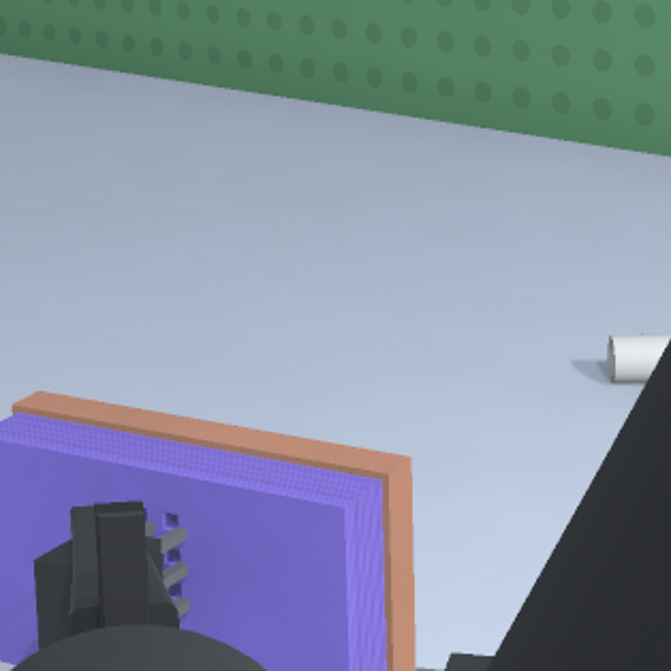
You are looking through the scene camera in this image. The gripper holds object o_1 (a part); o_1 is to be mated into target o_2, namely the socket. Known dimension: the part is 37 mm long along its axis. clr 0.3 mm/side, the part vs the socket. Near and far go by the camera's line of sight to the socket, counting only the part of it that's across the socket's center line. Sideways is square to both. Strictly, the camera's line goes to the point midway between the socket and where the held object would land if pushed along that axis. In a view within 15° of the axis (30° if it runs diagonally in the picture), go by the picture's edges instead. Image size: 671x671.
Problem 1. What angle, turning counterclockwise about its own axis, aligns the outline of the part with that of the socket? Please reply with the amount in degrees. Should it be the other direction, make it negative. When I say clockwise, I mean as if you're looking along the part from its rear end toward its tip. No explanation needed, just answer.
-1

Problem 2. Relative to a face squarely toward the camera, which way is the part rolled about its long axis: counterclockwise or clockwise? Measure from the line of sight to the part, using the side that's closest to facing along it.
Clockwise
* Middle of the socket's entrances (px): (156, 553)
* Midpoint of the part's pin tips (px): (167, 565)
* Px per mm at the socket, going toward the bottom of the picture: 4.7
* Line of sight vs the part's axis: 38 deg
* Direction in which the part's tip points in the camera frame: [0.57, -0.17, 0.80]
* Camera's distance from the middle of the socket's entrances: 48.3 cm
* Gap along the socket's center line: 1 mm
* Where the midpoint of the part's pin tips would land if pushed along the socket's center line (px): (168, 564)
